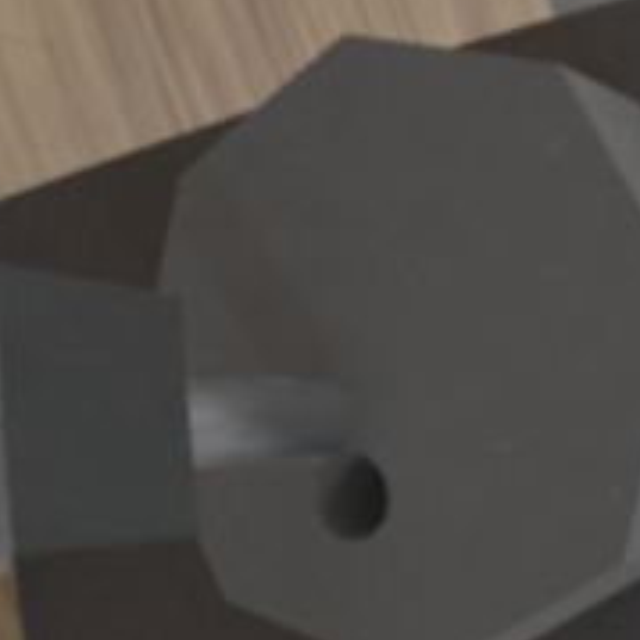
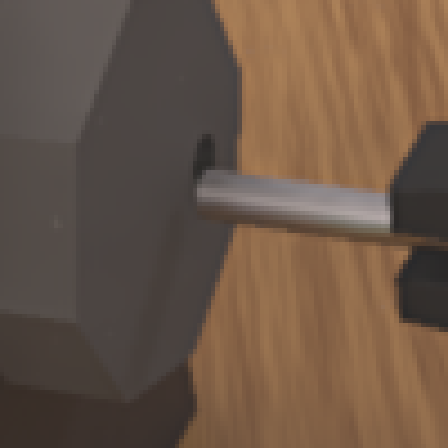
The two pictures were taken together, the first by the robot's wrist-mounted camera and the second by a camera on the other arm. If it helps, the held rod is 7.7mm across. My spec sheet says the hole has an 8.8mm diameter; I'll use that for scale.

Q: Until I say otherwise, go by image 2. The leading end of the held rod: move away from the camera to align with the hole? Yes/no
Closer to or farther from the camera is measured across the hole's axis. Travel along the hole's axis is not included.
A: yes
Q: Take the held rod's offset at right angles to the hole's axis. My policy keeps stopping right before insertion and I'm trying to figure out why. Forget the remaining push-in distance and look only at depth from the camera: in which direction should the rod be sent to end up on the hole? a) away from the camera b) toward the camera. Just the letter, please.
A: a
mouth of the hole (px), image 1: [351, 496]
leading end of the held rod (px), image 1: [320, 420]
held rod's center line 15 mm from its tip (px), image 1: [218, 422]
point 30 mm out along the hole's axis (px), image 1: [140, 518]
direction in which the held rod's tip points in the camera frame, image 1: [0.45, -0.04, 0.89]
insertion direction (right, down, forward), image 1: [0.43, -0.04, 0.90]
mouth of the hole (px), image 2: [204, 162]
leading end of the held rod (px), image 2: [206, 194]
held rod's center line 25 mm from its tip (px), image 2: [364, 216]
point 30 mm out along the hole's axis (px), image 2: [390, 184]
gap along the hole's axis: 3.3 mm
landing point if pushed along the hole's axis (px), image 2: [186, 191]
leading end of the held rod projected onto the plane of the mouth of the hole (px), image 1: [340, 419]
